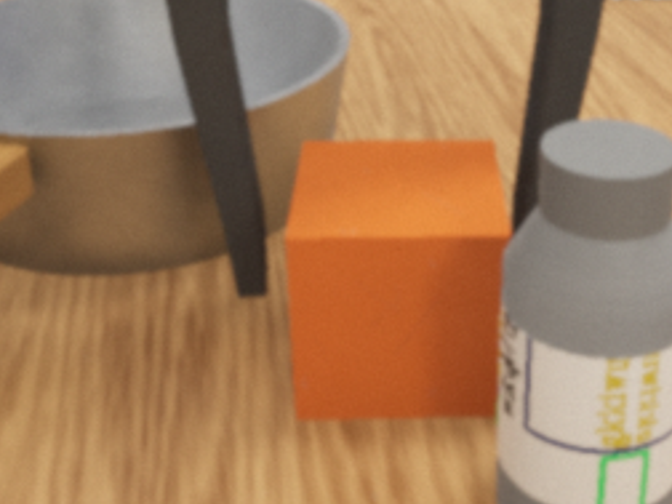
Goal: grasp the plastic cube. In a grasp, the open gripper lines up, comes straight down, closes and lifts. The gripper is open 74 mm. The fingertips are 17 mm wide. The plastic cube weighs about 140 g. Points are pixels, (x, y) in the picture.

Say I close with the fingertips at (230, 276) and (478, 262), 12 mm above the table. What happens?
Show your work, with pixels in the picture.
Way in: a finger hits the plastic cube at (485, 150).
Answer: A finger hits the plastic cube on the way in.
